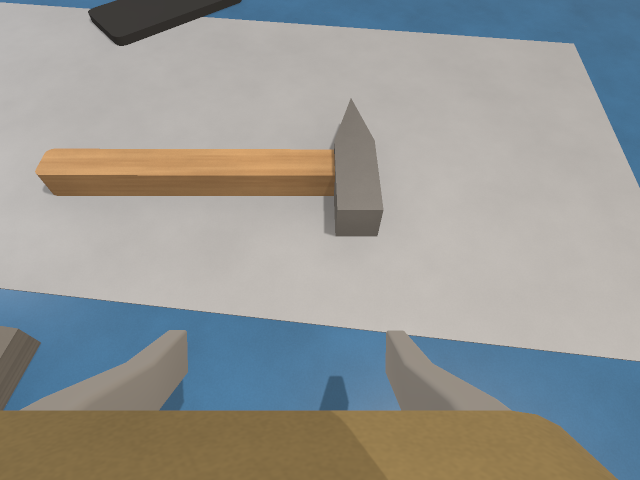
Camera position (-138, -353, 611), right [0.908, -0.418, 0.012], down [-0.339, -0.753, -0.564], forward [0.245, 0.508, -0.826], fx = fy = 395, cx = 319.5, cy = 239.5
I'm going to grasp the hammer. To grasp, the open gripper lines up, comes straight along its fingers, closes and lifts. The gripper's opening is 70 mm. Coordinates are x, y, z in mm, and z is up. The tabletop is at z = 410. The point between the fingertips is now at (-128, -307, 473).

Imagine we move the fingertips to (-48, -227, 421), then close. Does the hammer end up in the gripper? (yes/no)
yes
